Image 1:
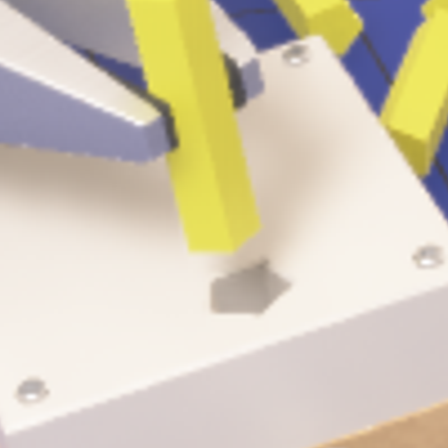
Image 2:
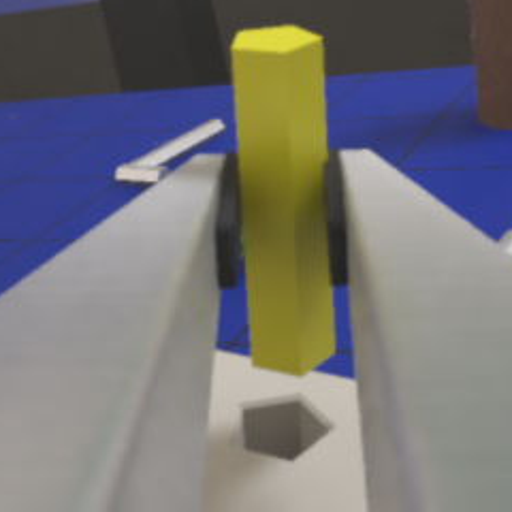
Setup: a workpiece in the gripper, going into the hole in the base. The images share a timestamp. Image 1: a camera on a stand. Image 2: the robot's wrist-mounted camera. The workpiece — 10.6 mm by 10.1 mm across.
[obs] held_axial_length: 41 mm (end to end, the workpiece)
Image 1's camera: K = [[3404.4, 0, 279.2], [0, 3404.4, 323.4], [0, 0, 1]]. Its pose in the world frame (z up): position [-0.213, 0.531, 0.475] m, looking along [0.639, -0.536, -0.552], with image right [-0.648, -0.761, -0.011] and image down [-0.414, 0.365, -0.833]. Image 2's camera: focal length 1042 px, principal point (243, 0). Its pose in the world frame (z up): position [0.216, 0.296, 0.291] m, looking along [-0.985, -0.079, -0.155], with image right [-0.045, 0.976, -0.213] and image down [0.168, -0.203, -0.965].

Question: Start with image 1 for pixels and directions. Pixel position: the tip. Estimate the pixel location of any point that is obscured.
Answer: (221, 233)
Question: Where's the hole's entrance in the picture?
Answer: (246, 287)
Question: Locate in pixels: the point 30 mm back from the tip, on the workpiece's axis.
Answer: (177, 49)
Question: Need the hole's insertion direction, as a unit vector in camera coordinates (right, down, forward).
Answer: [0.18, 0.79, 0.59]
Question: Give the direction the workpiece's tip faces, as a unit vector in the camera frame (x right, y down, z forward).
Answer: [0.18, 0.80, 0.58]
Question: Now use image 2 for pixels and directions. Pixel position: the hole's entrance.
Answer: (279, 425)
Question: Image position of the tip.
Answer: (290, 352)
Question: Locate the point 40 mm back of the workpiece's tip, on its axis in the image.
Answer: (274, 44)
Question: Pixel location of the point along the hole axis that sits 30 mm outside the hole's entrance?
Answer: (267, 207)
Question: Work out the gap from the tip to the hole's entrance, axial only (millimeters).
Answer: 10.5 mm
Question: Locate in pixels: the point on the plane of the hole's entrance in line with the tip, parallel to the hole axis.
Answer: (294, 425)
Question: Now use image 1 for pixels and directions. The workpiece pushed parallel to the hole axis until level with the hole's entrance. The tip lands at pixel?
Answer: (235, 294)
